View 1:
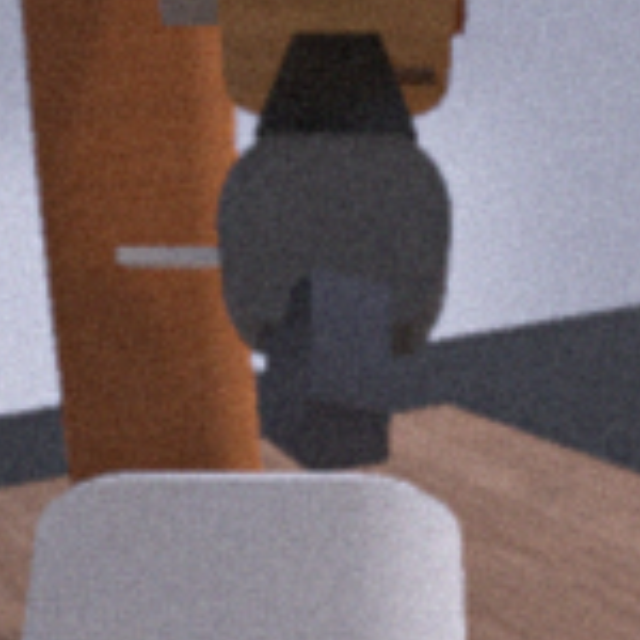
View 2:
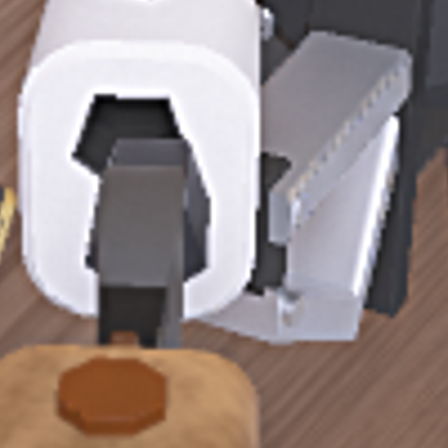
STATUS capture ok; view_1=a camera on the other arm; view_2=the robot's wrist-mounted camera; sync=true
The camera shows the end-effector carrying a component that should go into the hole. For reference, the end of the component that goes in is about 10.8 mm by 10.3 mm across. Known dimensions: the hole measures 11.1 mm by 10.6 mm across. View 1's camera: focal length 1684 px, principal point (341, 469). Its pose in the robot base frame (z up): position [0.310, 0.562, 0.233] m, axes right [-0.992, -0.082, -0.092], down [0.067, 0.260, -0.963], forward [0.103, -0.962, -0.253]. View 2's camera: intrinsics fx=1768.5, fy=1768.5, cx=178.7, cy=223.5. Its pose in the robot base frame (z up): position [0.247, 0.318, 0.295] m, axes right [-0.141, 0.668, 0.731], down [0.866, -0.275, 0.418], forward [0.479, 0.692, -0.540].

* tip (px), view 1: (332, 439)
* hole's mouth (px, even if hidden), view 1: (323, 558)
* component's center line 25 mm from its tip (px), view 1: (335, 208)
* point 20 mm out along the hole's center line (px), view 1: (325, 356)
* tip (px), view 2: (153, 180)
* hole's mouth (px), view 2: (131, 142)
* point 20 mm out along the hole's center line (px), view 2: (117, 241)
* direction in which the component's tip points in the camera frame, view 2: [0.04, -0.48, 0.88]
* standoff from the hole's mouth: 9.3 mm
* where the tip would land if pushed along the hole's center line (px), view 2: (158, 137)
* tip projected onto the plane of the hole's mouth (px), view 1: (331, 539)
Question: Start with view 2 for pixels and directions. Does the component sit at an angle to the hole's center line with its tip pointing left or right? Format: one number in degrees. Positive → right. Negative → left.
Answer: 0.0
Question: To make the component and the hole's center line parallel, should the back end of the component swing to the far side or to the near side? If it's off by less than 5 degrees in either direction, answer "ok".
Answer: ok
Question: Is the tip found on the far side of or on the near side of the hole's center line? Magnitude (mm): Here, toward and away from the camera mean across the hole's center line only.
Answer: 1.0 mm to the near side
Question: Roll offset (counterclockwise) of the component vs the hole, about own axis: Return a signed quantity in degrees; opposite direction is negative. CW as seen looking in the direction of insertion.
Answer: 0.0
